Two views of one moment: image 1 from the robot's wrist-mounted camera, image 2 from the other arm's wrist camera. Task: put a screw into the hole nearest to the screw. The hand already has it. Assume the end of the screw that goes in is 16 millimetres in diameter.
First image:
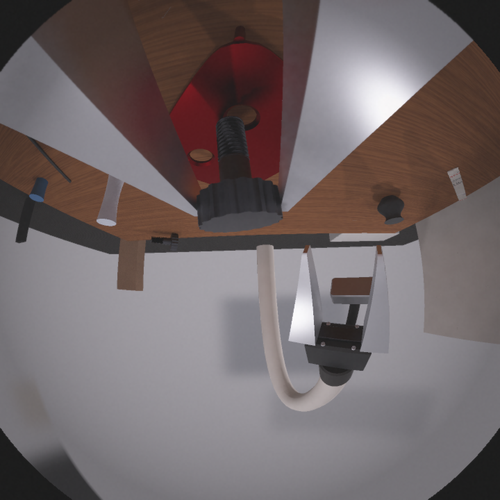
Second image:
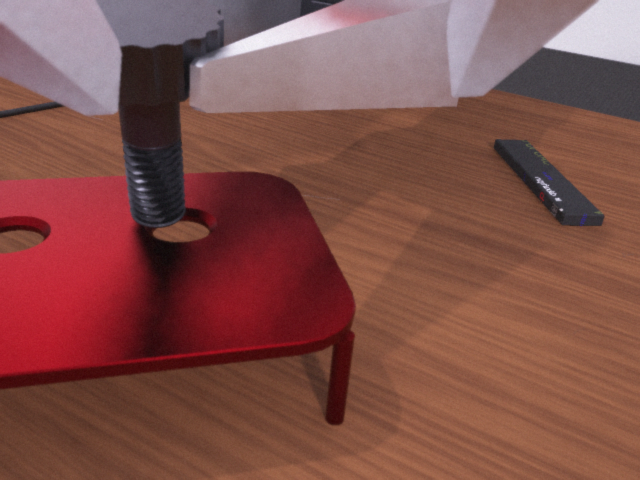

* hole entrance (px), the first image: [241, 118]
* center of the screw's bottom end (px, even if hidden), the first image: [229, 124]
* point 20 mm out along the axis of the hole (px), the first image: [241, 142]
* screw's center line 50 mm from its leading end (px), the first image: [238, 206]
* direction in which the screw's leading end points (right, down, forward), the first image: [-0.12, -0.99, 0.07]
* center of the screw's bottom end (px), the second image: [158, 212]
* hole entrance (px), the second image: [181, 223]
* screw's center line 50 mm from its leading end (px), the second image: [144, 49]
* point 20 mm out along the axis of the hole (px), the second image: [178, 160]
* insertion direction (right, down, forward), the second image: [-0.07, 0.87, 0.49]
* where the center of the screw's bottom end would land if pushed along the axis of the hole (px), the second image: [158, 219]
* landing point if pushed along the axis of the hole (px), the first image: [229, 122]

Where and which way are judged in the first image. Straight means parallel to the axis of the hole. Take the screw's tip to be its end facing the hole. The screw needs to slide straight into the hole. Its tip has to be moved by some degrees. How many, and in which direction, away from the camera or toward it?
7 degrees, away from the camera.

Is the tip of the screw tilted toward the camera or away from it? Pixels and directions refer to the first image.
toward

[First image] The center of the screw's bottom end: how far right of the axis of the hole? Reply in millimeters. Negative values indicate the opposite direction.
-6.5

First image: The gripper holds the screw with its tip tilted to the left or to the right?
The tip is tilted to the left.

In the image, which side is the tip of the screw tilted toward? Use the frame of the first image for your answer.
Left

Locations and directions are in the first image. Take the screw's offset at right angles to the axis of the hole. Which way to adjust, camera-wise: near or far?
Near.

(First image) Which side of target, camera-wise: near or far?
Far.

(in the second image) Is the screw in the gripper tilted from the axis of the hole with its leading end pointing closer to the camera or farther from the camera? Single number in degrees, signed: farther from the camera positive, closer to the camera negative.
+9

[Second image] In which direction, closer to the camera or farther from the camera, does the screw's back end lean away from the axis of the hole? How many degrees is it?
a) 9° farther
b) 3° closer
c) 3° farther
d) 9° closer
d

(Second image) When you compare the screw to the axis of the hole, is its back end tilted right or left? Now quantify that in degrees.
left, 1°
